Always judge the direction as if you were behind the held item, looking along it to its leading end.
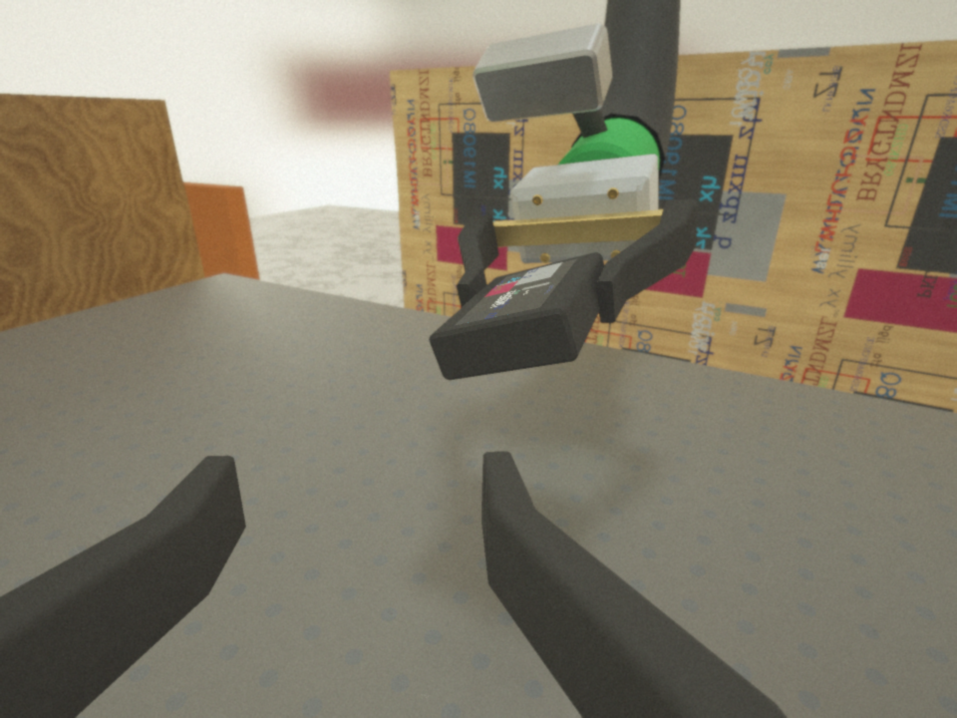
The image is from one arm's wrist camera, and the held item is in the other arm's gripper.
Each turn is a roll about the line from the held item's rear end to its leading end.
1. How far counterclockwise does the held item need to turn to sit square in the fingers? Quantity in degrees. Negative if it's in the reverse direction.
11
